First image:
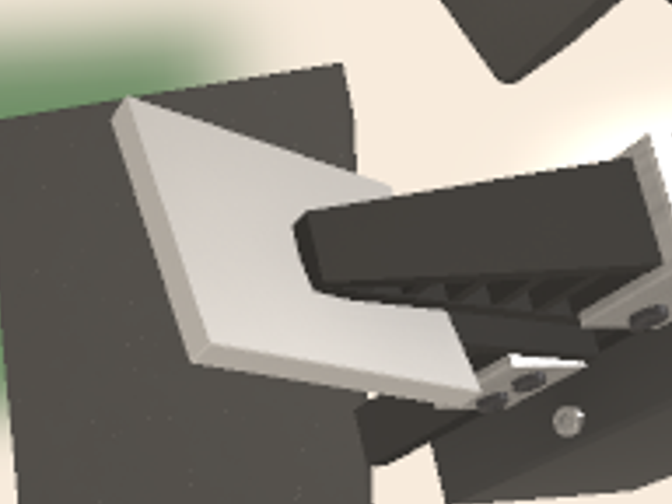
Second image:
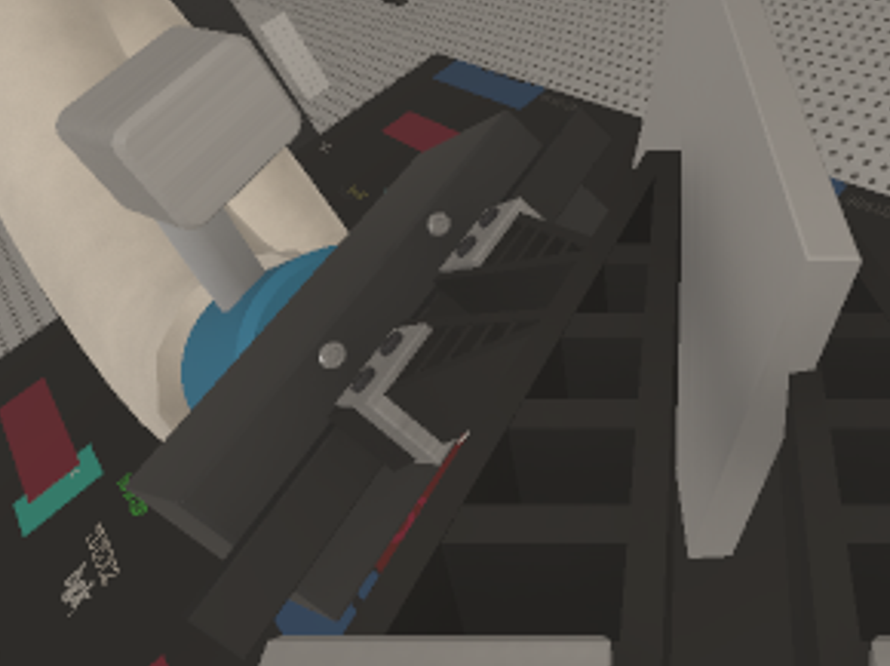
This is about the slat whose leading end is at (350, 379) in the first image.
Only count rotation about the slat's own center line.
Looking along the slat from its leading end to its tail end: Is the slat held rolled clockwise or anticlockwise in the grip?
clockwise
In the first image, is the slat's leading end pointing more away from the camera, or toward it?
toward
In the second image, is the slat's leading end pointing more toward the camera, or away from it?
away
